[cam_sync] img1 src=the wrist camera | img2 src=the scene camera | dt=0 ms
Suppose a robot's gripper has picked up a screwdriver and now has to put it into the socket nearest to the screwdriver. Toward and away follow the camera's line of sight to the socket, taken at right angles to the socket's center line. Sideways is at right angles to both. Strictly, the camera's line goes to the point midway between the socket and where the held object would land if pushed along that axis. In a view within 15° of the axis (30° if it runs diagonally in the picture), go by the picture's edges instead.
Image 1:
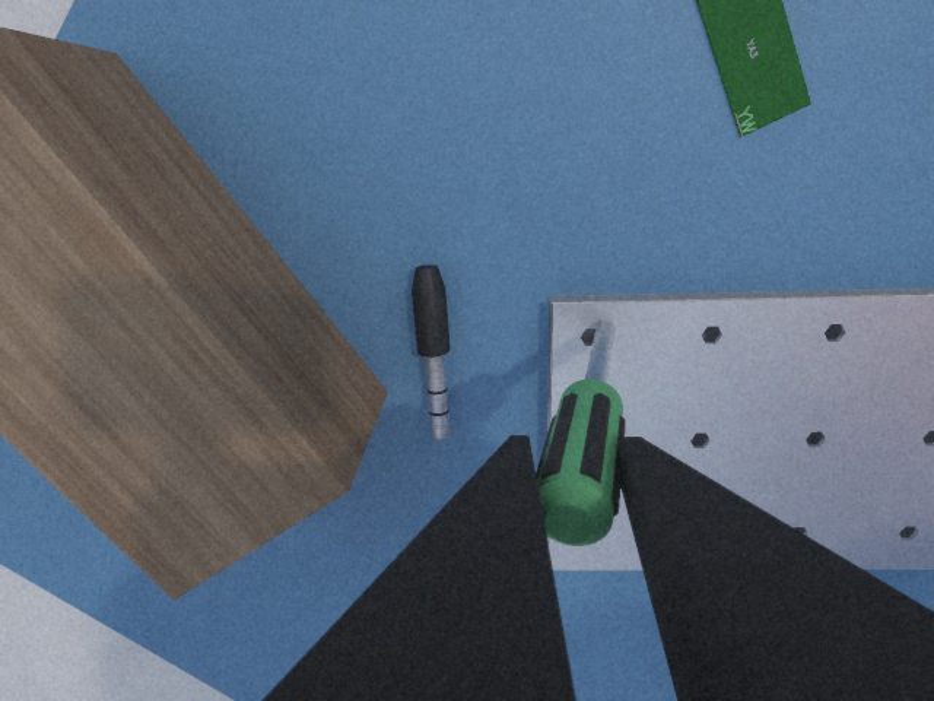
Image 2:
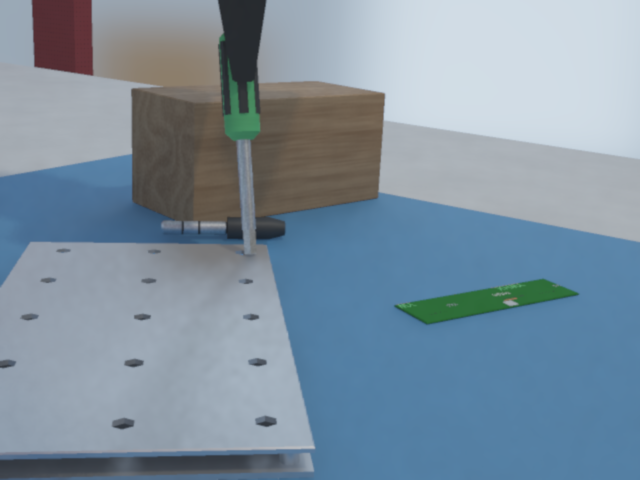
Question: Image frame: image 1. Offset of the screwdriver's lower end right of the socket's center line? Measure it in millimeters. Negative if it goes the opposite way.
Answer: 5
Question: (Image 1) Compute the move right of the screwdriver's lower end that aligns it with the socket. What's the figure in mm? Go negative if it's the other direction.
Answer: -5
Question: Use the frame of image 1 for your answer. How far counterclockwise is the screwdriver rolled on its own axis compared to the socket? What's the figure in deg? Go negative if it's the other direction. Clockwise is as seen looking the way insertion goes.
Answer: -1.3
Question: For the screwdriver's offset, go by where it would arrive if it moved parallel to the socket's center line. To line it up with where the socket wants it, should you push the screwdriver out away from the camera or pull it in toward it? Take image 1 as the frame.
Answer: Push out
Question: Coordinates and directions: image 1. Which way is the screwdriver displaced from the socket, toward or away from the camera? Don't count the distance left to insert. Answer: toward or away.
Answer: toward
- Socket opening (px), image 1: [590, 337]
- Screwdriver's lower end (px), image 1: [605, 327]
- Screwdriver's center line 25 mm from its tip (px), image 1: [599, 362]
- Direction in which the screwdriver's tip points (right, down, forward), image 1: [0.27, -0.40, 0.87]
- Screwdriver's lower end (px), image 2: [250, 254]
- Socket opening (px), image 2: [241, 252]
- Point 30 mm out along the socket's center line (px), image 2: [243, 181]
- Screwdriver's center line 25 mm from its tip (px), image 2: [246, 192]
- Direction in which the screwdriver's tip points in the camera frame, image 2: [0.06, 1.00, 0.05]
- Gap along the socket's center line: 1 mm
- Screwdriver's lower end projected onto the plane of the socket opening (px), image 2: [250, 255]
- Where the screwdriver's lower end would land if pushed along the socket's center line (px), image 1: [605, 326]
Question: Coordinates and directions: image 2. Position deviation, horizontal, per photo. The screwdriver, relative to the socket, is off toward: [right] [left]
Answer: Right
